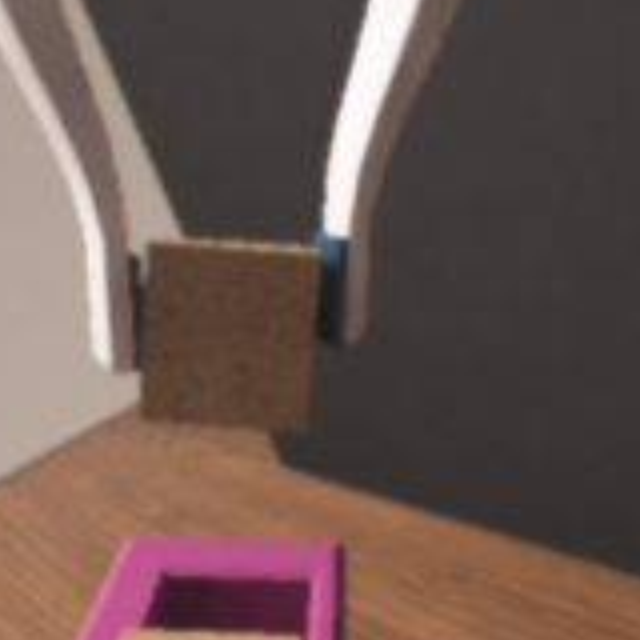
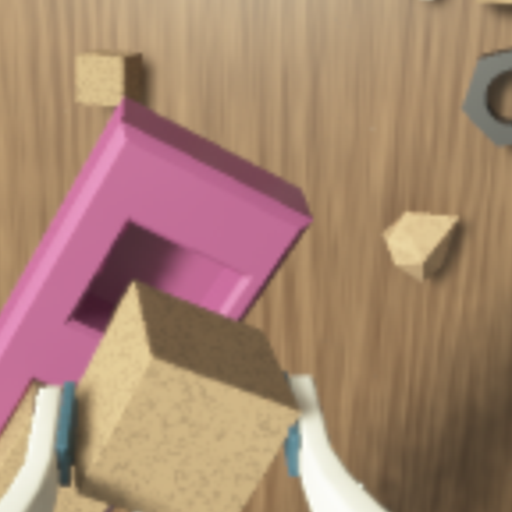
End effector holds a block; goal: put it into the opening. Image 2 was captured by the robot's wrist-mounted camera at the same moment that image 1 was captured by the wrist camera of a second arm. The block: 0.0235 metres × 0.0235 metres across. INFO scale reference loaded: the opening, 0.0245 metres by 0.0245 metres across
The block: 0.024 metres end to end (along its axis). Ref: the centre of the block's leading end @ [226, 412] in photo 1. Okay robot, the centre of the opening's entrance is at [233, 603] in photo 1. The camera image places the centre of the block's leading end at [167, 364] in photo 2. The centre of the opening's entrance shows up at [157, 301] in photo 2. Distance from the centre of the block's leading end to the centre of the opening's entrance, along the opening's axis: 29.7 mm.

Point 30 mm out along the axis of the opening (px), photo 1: [231, 421]
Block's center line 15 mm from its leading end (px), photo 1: [233, 310]
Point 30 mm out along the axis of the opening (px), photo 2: [157, 393]
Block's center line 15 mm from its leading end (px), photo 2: [180, 416]
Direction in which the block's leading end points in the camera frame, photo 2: [-0.16, -0.36, 0.92]
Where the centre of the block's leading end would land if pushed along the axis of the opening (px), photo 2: [165, 276]
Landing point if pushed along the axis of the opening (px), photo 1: [228, 588]

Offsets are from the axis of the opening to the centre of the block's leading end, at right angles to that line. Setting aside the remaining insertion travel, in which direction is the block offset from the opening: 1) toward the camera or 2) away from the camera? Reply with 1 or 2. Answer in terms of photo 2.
1

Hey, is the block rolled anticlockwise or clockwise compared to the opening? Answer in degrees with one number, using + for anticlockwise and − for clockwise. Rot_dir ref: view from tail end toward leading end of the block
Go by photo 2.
2

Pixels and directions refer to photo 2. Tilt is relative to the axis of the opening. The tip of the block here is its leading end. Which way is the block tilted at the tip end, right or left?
Left

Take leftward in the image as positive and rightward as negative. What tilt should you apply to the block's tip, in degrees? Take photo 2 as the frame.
-7°

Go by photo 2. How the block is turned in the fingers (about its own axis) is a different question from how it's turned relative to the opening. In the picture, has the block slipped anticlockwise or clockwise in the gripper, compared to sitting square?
clockwise

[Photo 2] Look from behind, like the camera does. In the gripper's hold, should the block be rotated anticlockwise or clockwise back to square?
It should be rotated anticlockwise by 29 degrees.
